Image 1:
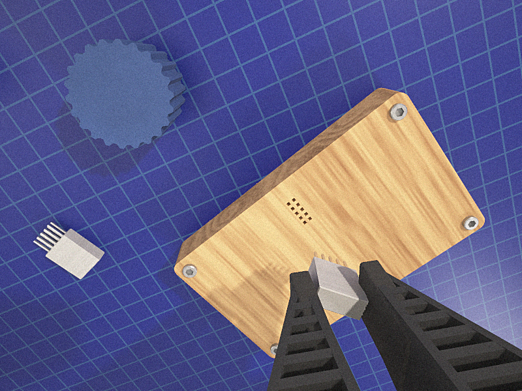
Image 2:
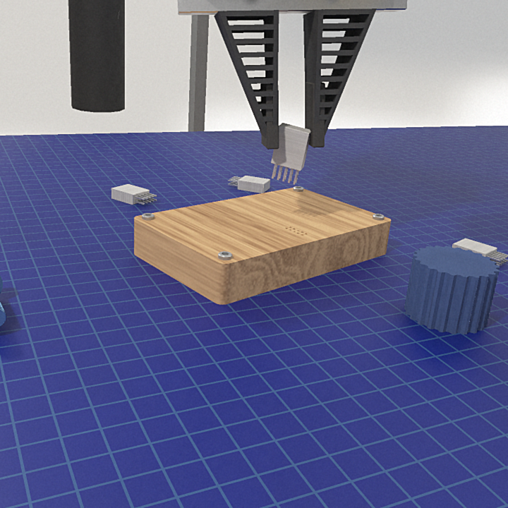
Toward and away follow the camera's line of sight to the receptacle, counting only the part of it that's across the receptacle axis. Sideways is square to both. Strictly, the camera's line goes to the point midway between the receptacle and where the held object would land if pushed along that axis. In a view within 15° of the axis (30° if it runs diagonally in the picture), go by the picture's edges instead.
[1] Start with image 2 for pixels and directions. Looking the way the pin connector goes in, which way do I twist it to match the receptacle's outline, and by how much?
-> Clockwise, 32°

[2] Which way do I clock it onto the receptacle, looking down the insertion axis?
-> Clockwise

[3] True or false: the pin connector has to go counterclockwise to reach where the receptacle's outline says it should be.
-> False.

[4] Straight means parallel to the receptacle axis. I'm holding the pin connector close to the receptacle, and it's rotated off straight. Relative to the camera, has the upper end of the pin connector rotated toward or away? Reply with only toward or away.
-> toward

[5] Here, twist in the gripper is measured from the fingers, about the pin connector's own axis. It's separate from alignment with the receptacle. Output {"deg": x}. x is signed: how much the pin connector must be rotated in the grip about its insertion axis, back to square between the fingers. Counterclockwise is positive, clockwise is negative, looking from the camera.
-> {"deg": 24}

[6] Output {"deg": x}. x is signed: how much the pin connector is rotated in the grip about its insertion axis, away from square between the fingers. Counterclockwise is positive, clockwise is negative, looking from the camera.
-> {"deg": -24}

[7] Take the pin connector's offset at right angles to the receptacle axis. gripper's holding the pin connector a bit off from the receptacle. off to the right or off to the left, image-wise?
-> to the left

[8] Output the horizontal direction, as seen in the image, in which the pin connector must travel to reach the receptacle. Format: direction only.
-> right

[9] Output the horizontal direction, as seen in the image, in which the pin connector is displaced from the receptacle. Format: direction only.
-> left

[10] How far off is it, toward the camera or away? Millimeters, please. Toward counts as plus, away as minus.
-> -7.5 mm

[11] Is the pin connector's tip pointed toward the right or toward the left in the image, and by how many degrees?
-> Toward the left, 7°

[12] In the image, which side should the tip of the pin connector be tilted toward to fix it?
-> Right
